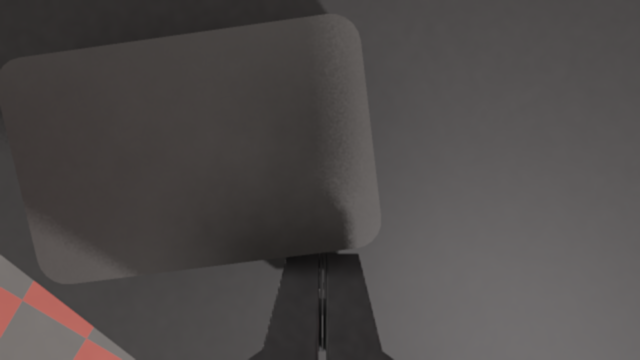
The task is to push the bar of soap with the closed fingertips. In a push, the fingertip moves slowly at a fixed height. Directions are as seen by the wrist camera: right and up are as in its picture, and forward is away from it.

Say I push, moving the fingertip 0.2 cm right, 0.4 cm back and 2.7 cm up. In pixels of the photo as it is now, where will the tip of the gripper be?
[328, 186]

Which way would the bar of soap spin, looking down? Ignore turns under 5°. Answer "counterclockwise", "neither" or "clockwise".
counterclockwise

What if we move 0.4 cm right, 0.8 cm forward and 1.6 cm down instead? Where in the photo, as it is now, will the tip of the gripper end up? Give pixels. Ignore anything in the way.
[334, 320]
